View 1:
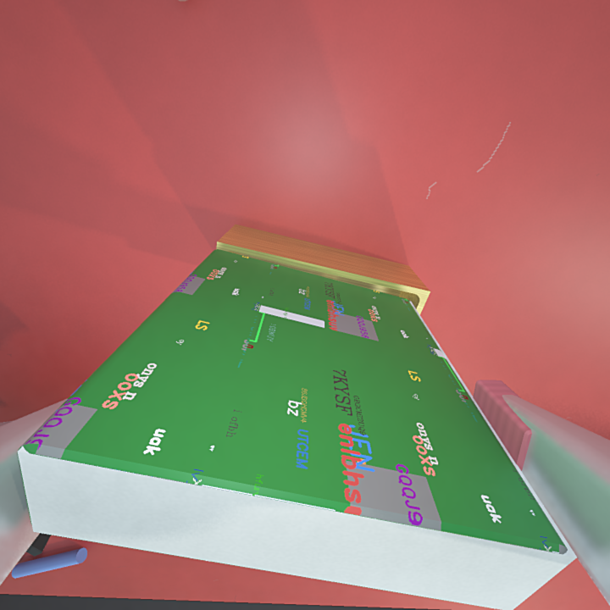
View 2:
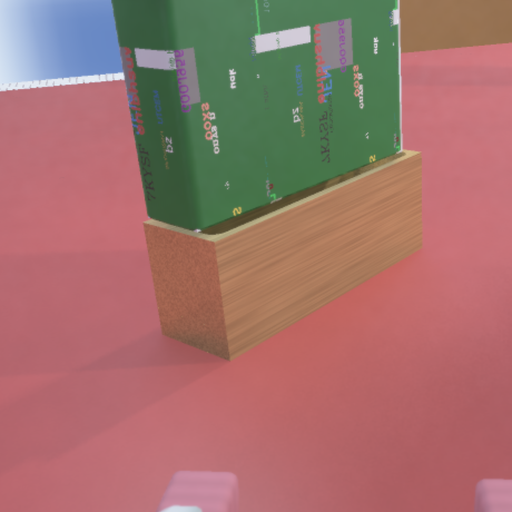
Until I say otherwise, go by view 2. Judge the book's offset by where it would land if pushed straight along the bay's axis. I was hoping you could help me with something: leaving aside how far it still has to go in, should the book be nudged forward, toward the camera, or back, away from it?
back
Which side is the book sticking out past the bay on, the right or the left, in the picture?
left
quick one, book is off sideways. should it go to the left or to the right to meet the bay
to the right
